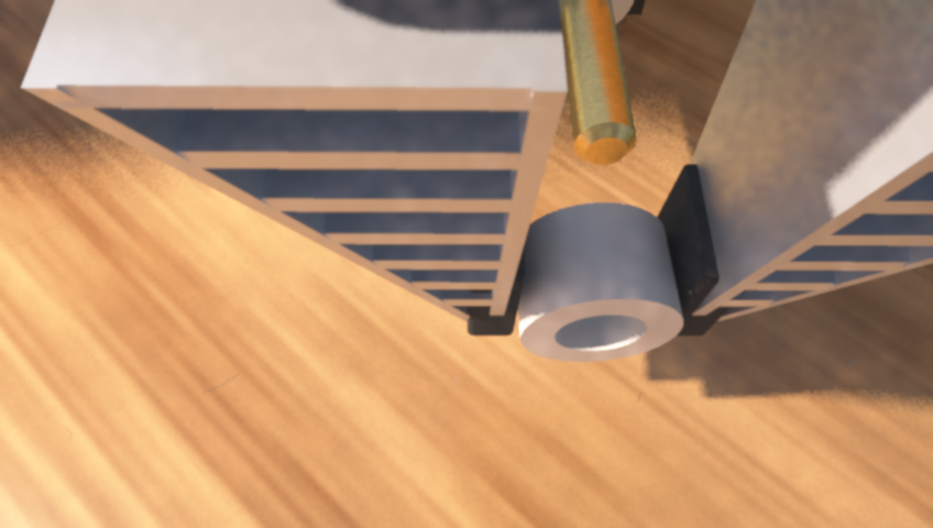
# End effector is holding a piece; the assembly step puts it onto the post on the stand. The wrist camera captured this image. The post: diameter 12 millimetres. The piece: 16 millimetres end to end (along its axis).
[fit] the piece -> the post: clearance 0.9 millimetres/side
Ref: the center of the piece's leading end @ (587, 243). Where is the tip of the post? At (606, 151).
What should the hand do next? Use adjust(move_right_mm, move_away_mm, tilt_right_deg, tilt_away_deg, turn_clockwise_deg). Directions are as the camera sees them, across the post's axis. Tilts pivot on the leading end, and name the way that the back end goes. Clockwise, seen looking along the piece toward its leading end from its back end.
adjust(5.3, 9.1, -1, -3, 0)
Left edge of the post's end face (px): (585, 155)
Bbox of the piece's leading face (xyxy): [513, 201, 663, 277]
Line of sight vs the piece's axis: 60°
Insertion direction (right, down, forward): [-0.01, -0.85, 0.52]
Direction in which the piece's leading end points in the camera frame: [-0.04, -0.88, 0.48]
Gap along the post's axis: 0.026 m
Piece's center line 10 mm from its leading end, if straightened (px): (594, 296)
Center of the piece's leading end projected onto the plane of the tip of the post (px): (573, 124)
